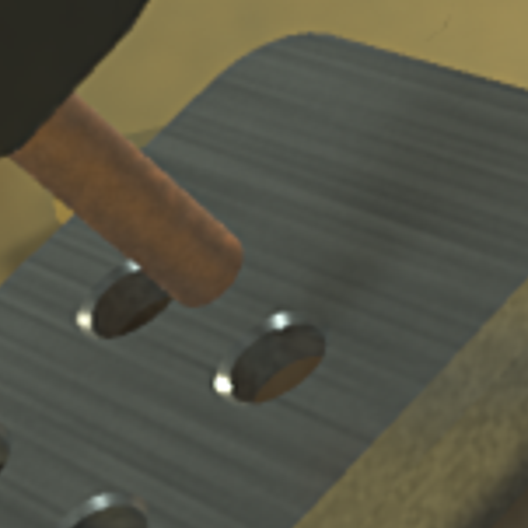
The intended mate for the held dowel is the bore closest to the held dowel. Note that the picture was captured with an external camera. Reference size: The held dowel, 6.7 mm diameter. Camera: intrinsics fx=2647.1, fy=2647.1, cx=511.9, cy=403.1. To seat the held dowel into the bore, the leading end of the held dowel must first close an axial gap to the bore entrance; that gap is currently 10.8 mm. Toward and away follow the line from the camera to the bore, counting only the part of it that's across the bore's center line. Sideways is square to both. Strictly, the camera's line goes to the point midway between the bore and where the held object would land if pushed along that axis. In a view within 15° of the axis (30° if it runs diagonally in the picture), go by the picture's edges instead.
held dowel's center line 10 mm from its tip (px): (129, 201)
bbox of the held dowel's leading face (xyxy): [173, 233, 242, 307]
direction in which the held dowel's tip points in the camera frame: [0.51, 0.48, 0.72]
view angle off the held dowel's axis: 51°

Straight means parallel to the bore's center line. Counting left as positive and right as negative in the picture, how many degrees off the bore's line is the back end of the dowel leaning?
11°

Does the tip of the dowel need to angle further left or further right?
Further left
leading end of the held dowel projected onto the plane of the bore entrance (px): (272, 364)
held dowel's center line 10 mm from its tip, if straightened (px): (143, 177)

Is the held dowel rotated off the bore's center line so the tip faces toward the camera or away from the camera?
away
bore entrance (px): (272, 357)
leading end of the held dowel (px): (207, 270)
